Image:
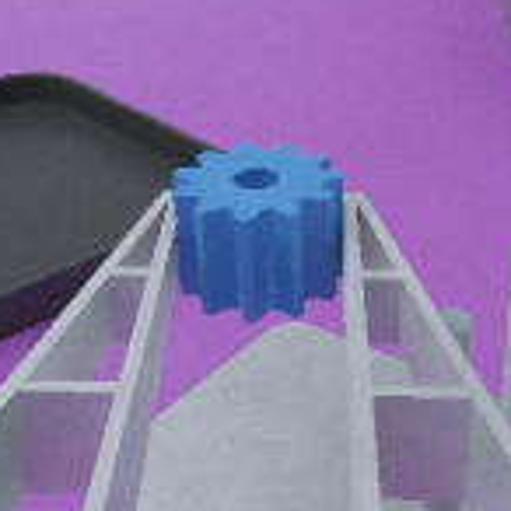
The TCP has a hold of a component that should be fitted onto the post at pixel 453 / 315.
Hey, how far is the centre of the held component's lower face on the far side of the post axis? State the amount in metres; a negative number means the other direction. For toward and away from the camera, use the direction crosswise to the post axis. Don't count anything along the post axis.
-0.007

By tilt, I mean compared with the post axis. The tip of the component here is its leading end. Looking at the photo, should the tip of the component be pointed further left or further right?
It should be pointed further left.

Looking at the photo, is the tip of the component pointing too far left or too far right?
It's pointing too far right.

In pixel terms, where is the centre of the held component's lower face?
(262, 277)

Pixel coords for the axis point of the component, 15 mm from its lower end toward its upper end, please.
(257, 184)

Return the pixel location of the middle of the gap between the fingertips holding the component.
(263, 211)

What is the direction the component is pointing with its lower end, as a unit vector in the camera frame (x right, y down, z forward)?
[0.04, 0.91, 0.41]

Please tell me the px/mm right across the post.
6.7

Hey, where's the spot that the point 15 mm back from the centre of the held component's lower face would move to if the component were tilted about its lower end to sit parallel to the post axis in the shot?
(261, 184)

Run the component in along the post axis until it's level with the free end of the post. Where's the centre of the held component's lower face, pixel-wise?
(262, 334)
